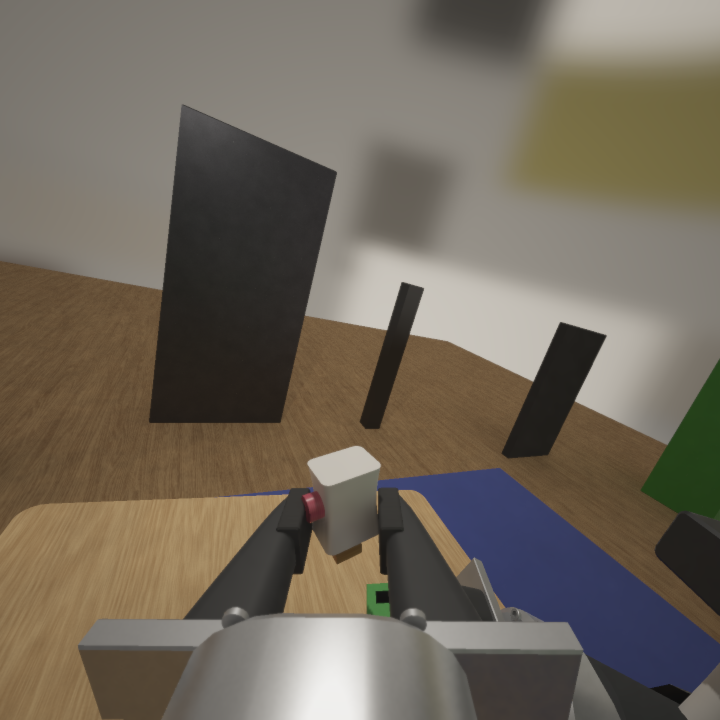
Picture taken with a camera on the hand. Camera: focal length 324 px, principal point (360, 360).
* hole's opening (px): (390, 596)
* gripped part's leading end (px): (347, 555)
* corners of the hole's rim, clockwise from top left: (375, 591), (405, 589), (406, 601), (375, 603)
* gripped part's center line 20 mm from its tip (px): (345, 509)
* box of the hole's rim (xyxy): [375, 589, 406, 603]
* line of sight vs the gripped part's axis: 44°
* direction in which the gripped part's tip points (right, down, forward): [0.02, 0.97, 0.26]
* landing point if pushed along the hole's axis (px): (354, 605)
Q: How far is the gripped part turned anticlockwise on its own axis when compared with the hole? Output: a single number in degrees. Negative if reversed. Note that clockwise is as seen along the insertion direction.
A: 31
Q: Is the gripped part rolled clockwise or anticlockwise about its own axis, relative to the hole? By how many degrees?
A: anticlockwise, 31°
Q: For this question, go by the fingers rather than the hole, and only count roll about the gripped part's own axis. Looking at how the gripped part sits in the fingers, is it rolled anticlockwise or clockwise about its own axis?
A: anticlockwise
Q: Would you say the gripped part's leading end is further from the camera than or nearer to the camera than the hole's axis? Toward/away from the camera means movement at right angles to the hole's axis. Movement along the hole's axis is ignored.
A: nearer
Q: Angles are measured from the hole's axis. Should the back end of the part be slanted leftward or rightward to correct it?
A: It should be slanted leftward.
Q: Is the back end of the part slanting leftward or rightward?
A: It slants rightward.
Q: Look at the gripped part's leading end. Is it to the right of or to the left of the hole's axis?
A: left
